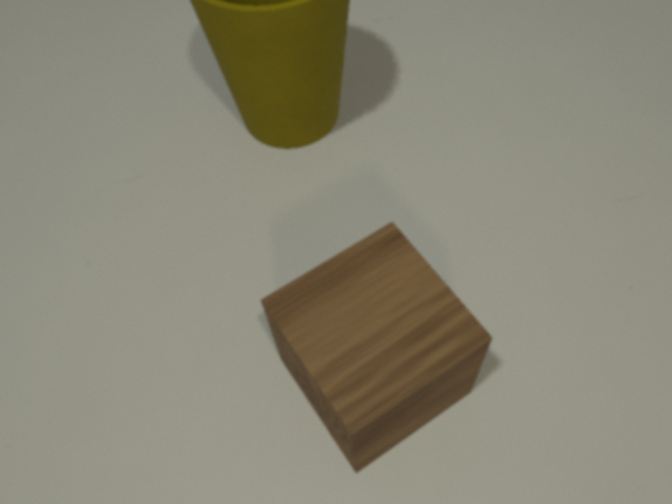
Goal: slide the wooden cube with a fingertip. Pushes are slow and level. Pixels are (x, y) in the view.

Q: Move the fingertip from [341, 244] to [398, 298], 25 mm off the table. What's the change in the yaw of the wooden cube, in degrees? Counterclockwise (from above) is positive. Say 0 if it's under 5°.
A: -27
